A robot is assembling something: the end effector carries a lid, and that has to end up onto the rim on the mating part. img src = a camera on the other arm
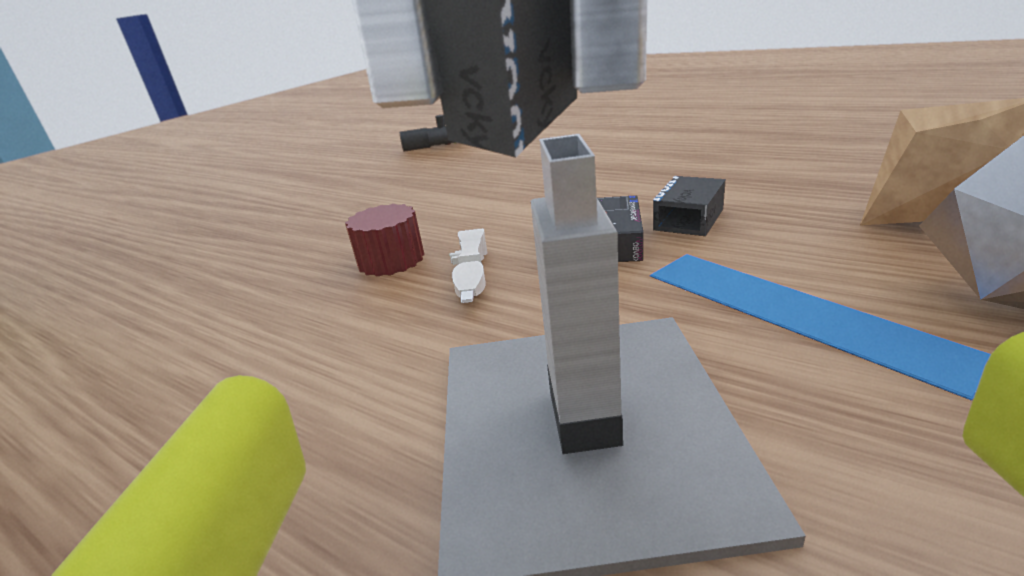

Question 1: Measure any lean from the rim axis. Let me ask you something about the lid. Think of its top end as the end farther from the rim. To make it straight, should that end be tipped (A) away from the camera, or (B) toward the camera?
A
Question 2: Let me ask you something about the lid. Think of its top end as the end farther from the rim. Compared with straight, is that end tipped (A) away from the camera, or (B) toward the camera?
B
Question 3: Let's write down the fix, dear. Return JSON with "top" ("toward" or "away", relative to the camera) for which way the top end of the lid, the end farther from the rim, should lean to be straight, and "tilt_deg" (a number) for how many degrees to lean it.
{"top": "away", "tilt_deg": 16}
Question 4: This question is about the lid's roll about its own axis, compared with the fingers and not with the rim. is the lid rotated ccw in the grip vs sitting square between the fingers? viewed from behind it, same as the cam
no
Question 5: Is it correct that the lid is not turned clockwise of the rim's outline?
No
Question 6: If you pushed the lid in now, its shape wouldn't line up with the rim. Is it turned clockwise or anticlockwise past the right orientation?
It's turned clockwise past it.
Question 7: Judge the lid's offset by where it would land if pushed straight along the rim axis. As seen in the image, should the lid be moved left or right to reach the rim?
Right
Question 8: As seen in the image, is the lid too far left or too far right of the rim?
Too far left
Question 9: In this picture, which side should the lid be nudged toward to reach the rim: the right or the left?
It should be nudged toward the right.
